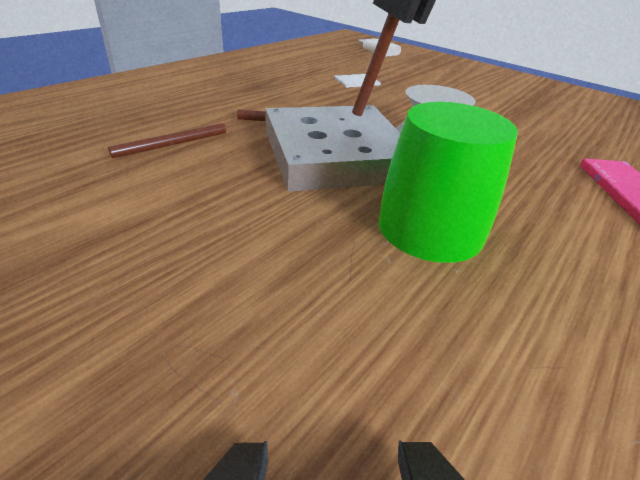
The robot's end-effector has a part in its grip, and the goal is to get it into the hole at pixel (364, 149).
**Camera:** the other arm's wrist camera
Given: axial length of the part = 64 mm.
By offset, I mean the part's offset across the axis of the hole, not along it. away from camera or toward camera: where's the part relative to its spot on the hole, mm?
away from camera, 30.9 mm
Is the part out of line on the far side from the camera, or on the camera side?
On the far side from the camera, 30.9 mm.
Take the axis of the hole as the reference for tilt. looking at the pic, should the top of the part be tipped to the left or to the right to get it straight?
left
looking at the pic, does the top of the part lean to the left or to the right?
right
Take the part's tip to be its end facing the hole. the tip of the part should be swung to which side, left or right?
right
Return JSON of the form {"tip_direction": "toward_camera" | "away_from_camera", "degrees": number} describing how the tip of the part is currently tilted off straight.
{"tip_direction": "away_from_camera", "degrees": 4.0}
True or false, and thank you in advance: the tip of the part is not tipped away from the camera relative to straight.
False
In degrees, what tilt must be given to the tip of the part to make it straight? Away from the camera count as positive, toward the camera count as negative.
-4.0°
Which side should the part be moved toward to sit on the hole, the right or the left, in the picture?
right
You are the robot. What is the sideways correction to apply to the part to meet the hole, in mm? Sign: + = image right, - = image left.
+6.6 mm
